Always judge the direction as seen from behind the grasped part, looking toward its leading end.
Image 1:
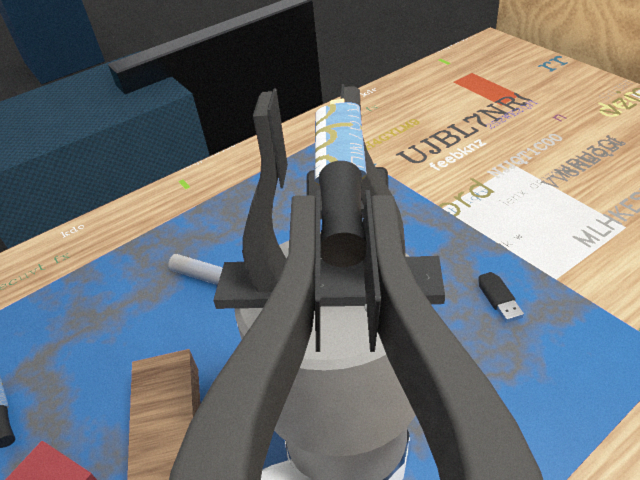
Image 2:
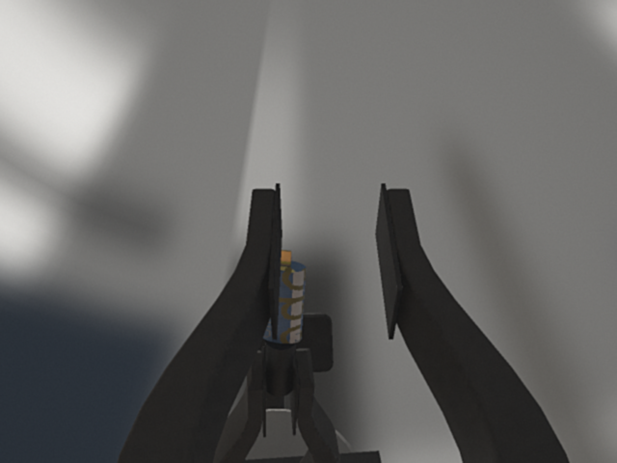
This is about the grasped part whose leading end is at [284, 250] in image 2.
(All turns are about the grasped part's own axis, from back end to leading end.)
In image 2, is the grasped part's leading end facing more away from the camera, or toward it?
Toward
